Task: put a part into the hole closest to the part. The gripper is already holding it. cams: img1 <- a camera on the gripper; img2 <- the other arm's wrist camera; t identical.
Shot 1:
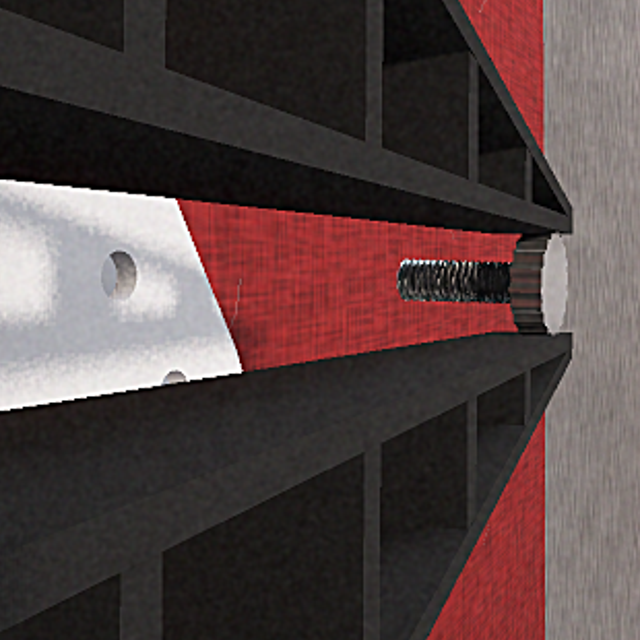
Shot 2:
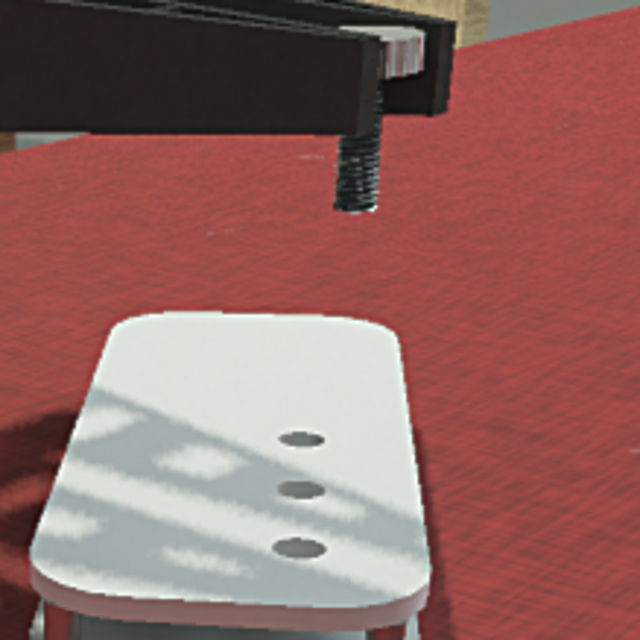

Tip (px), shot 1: x=404, y=279
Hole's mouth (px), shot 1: x=119, y=276
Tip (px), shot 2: x=354, y=208
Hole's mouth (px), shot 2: x=300, y=489
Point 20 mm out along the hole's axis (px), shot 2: x=310, y=354
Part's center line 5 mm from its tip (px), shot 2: x=357, y=170
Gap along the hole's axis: 40.8 mm
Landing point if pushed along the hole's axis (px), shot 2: x=330, y=499
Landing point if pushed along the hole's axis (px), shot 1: x=144, y=278
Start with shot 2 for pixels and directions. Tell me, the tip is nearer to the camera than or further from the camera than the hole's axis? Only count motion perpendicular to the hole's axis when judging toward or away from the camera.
Nearer
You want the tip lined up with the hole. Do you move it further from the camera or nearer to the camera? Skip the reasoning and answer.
Further
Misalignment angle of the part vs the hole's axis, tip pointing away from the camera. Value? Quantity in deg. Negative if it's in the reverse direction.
1
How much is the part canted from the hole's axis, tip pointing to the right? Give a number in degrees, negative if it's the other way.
1
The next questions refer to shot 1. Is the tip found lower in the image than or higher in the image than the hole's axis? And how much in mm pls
Lower, 0.3 mm
